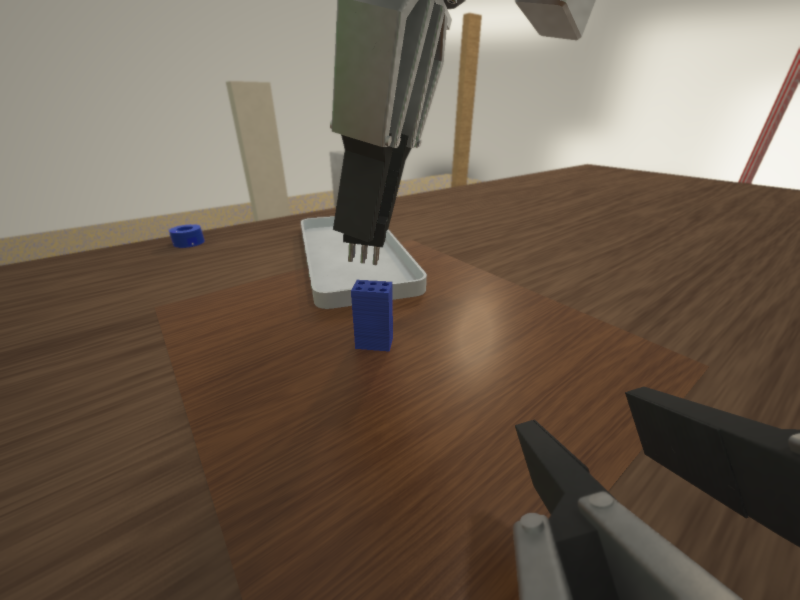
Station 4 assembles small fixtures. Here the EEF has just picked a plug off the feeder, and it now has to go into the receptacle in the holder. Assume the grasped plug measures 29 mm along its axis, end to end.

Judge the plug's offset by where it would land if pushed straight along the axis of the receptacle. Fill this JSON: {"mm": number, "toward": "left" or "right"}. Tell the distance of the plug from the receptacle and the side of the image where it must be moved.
{"mm": 4.7, "toward": "right"}
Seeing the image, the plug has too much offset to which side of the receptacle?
The left
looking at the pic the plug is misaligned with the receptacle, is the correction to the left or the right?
to the right
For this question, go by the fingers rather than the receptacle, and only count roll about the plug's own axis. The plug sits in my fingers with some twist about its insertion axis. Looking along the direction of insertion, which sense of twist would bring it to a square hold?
Clockwise
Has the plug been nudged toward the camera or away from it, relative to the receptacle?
Away from it
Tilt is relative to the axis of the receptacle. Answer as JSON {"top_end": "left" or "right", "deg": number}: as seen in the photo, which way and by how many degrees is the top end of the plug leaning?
{"top_end": "right", "deg": 7}
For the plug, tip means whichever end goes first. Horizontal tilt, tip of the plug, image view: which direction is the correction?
Right
